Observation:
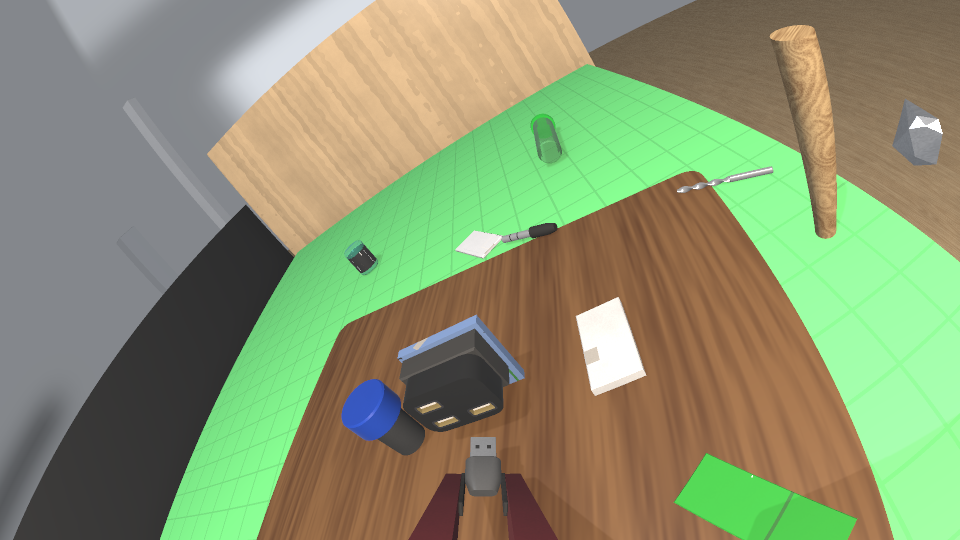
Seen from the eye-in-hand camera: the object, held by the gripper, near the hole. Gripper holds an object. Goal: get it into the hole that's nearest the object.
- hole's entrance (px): x=482, y=409
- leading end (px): x=483, y=439
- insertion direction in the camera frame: [0.00, -0.57, 0.82]
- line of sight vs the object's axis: 58°
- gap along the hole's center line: 16.9 mm
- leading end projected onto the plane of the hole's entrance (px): x=483, y=411
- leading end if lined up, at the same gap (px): x=482, y=437

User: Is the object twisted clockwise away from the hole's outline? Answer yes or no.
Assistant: Yes

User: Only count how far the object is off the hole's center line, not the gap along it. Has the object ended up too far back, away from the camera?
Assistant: Yes

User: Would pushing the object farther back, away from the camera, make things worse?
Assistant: Yes
